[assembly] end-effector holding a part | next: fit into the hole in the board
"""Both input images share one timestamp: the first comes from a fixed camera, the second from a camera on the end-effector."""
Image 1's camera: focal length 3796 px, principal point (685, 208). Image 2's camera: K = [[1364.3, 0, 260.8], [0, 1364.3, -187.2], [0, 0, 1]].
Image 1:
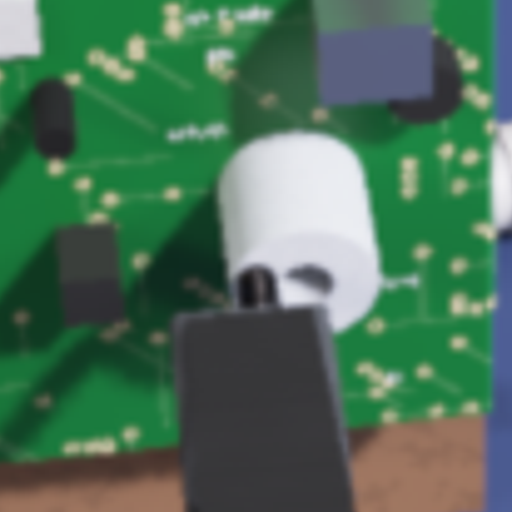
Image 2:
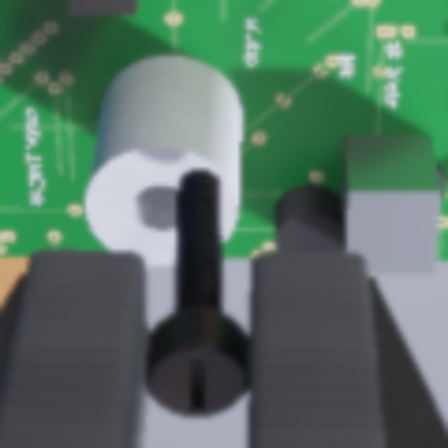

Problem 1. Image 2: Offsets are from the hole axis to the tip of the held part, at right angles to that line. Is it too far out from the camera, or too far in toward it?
Too far in toward the camera, 4.9 mm.
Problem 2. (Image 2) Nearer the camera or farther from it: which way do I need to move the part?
Farther from it.
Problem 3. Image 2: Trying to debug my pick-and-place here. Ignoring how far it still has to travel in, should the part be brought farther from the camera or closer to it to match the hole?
Farther
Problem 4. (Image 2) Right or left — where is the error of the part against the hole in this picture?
Right
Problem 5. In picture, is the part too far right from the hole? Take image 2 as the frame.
Yes
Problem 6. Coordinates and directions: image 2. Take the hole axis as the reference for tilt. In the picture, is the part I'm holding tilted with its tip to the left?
Yes
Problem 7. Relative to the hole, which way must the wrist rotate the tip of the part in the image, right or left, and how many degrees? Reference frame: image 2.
Right, 2 degrees
